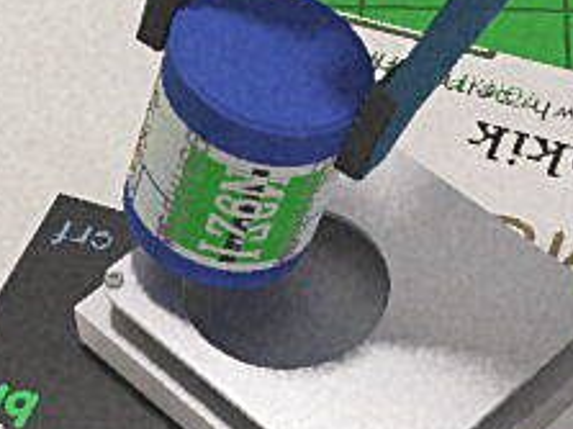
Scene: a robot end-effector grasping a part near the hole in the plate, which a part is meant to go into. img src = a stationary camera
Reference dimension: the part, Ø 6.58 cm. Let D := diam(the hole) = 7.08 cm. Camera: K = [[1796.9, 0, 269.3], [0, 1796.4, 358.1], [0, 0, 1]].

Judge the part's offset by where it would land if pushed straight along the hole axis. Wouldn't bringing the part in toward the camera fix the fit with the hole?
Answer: Yes
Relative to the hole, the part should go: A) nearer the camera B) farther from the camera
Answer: A
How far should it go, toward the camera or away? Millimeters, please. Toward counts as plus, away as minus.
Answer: +22.8 mm
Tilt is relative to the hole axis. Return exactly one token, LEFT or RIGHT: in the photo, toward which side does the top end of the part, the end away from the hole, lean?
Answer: RIGHT
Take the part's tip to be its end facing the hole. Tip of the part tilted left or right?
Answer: Left
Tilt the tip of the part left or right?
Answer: Right
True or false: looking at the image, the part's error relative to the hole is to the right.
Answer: False
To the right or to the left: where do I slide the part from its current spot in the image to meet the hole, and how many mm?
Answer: To the right, 22.0 mm
